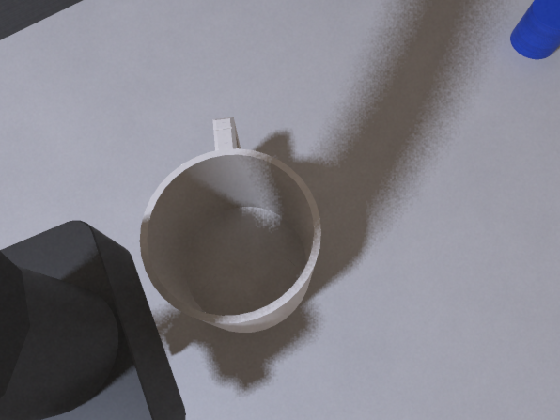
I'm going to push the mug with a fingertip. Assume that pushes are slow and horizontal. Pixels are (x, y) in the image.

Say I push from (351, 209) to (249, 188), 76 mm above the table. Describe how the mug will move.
It slides, and turns counterclockwise by about 20° (seen from above).
